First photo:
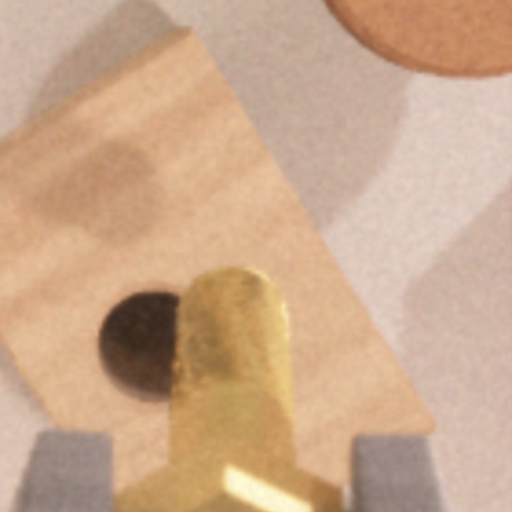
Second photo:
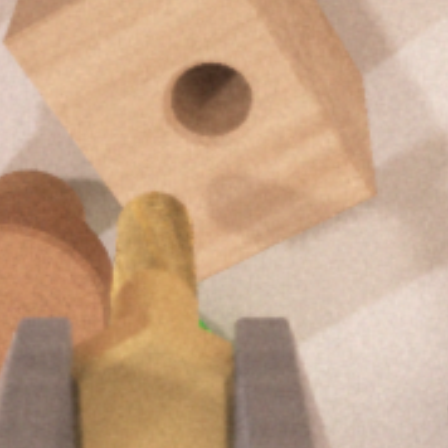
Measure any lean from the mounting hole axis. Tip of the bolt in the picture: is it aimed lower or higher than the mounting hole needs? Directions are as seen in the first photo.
higher
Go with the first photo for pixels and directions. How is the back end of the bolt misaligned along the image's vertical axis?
Tilted down
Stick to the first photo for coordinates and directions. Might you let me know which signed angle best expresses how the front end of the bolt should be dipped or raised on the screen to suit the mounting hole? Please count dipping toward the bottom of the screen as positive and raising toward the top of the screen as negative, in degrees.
+12°
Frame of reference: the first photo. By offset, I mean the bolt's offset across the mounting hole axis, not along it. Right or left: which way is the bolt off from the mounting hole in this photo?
It's off to the right.
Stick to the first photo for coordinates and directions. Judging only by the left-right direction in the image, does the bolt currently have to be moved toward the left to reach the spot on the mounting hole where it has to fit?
Yes
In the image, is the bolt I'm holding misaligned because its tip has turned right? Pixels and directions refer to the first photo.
Yes
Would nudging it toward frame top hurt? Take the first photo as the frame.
Yes
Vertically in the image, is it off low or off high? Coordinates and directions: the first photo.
High
